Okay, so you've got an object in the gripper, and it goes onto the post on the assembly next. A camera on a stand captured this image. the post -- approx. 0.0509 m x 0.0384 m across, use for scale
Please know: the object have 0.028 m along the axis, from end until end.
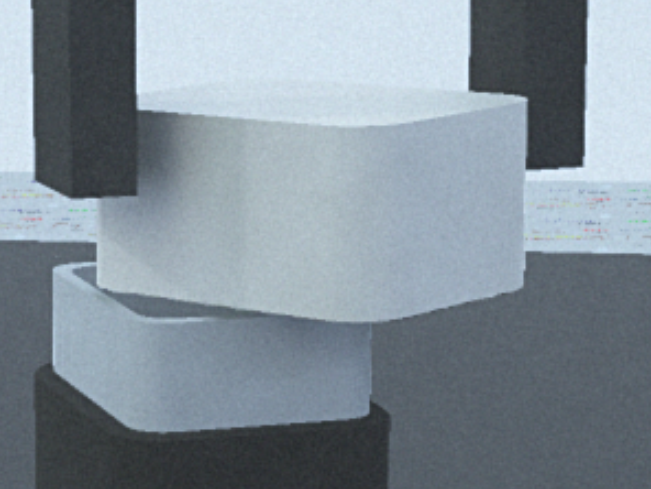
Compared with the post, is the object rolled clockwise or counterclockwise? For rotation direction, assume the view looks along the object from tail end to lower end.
counterclockwise

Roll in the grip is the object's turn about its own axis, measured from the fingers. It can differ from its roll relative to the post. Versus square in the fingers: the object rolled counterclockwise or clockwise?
counterclockwise

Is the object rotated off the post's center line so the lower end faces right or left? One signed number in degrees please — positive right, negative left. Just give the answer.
1

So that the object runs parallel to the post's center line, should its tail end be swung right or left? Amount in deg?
right, 1°

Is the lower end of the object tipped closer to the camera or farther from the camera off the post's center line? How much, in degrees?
closer, 1°

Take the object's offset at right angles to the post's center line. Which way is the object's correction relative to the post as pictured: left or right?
Left

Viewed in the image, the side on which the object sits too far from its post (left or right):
Right

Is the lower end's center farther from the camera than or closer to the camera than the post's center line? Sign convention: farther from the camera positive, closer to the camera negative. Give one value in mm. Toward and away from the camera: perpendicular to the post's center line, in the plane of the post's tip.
-9.3

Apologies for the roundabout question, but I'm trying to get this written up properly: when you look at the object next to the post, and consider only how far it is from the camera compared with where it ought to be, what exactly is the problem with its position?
It's too close to the camera
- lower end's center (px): (307, 285)
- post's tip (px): (206, 286)
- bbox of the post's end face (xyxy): [44, 251, 383, 325]
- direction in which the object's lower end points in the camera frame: [0.03, 0.97, 0.23]
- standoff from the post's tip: 2.0 mm
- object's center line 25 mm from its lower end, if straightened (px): (309, 122)
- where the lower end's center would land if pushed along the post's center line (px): (307, 298)
